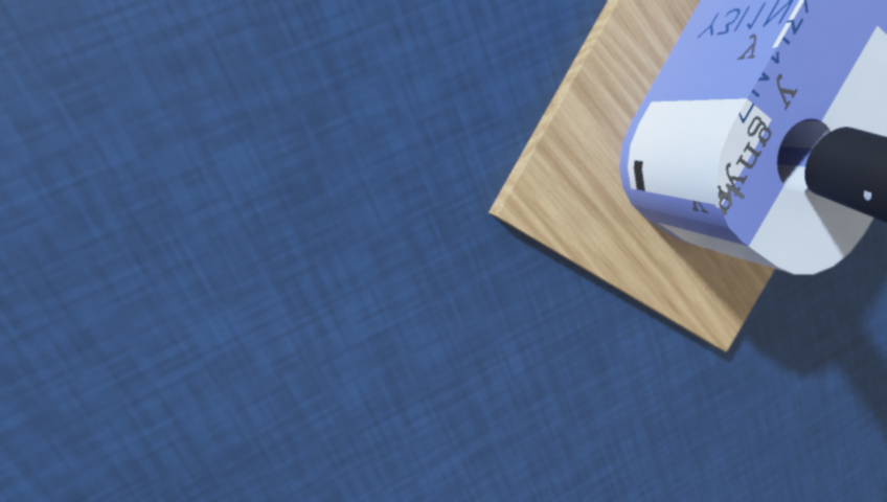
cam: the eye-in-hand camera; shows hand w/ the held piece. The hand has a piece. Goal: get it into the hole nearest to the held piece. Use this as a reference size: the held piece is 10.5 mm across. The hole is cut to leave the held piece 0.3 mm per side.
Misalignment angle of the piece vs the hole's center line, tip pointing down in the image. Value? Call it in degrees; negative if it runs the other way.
-12
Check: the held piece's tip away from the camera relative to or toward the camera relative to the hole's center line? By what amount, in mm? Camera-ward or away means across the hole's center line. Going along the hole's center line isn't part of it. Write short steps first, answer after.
Tip at [832, 161], hole at [806, 156]
Gap along the axis ≈ 2.2 mm
Pushed straight in, it lands at [819, 160]
Its miss has a component of 13.4 px away from the camera
Scale that way ≈ 5.04 px/mm
Offset = 13.4 / 5.04 = 2.7 mm
Answer: Away, 2.7 mm
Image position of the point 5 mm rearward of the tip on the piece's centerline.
[861, 170]
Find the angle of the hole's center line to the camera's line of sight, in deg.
49 degrees
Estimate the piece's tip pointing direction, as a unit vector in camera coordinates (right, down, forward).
[-0.27, -0.41, 0.87]
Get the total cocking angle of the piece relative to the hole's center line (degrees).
12 degrees
